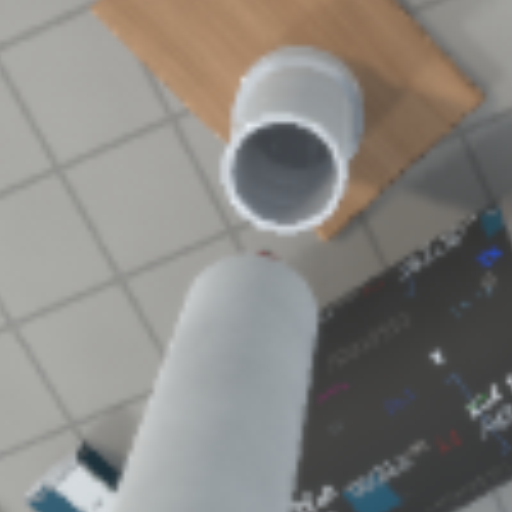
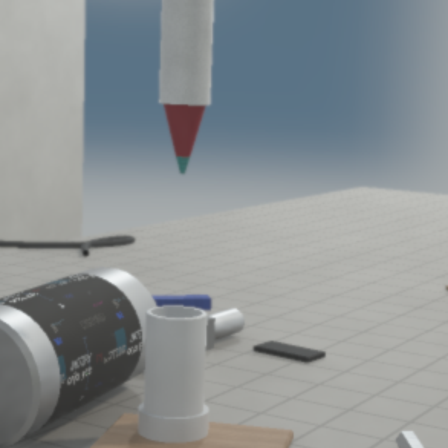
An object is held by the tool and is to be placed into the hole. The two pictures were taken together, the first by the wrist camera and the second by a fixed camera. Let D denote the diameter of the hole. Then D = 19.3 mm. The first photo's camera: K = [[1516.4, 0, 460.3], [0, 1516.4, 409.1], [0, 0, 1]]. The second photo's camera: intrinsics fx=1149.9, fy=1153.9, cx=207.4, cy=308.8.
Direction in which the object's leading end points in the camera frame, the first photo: [-0.03, -0.43, 0.90]
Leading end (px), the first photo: (267, 254)
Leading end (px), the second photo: (182, 173)
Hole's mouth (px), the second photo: (176, 312)
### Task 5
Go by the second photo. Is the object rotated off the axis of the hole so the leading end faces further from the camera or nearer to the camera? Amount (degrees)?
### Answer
0°
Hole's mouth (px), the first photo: (284, 174)
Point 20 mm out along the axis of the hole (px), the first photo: (275, 208)
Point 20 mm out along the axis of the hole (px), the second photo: (178, 258)
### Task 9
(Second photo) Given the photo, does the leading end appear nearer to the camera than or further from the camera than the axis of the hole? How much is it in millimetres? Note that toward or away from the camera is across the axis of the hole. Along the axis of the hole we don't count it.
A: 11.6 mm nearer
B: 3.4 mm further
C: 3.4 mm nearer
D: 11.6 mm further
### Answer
C
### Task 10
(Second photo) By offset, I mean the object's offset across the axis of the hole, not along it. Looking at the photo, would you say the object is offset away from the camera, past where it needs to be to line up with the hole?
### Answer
No
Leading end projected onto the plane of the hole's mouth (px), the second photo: (178, 314)
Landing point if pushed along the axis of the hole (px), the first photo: (291, 157)
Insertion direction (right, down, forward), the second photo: [-0.04, 0.98, 0.21]
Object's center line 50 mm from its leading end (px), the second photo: (186, 29)
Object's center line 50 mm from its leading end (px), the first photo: (231, 396)
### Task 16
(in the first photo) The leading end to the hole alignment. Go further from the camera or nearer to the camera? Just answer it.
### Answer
Further
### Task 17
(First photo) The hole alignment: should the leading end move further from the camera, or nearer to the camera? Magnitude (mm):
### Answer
Further, 3.4 mm
